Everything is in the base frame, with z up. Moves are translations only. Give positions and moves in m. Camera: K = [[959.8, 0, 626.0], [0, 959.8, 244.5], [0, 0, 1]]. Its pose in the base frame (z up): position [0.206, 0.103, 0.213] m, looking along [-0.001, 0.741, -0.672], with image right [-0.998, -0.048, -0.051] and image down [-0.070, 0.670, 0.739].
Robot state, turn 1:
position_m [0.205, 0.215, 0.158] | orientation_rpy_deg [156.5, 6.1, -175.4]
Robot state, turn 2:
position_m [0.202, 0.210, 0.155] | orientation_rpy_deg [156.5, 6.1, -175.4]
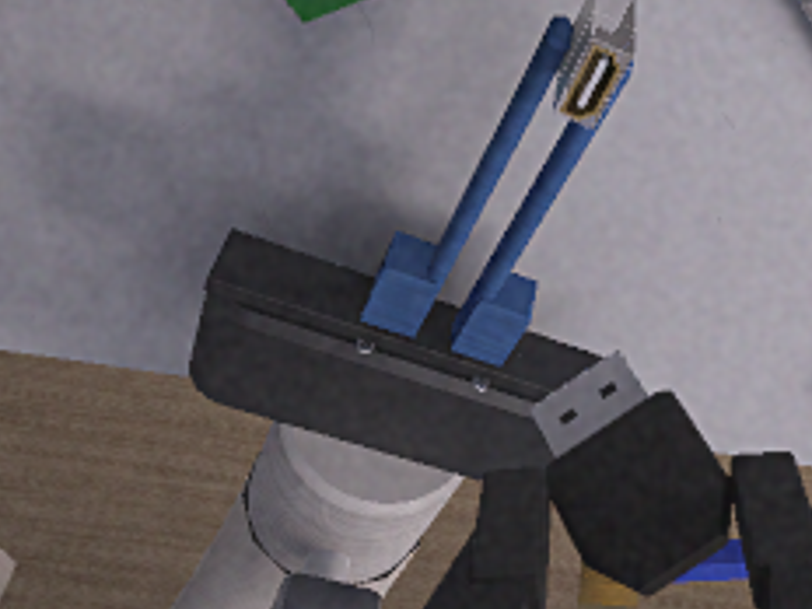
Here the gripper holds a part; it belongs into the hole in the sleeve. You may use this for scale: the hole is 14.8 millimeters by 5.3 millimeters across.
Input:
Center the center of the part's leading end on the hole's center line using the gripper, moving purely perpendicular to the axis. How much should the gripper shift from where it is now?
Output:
[0.002, -0.001, 0.000]
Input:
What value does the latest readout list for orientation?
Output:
[156.5, 6.1, -175.4]
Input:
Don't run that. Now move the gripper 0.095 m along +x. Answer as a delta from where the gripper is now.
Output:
[0.095, 0.000, 0.000]
